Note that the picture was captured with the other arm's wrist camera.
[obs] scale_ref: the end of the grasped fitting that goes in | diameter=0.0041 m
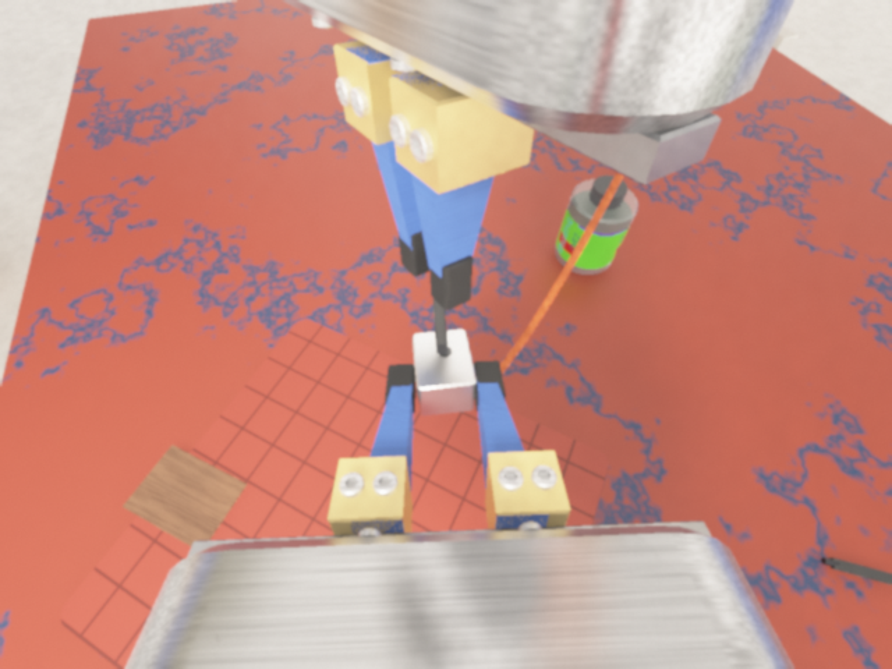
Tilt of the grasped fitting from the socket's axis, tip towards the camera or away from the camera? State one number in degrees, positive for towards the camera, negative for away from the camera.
+19
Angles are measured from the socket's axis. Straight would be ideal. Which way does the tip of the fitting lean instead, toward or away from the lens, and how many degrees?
Toward the lens, 19°
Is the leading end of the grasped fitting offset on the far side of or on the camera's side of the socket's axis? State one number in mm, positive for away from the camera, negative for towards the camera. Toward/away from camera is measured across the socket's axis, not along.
-0.6
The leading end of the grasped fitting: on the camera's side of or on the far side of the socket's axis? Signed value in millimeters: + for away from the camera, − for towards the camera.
-0.6
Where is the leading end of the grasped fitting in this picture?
[442, 351]
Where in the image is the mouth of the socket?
[445, 351]
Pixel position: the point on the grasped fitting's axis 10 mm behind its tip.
[440, 325]
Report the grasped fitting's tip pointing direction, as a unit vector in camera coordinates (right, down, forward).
[0.06, 0.88, 0.47]
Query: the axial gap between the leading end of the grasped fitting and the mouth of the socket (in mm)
0.8
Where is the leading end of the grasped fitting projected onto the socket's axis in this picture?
[445, 350]
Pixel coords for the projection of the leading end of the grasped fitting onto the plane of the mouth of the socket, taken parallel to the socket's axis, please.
[442, 353]
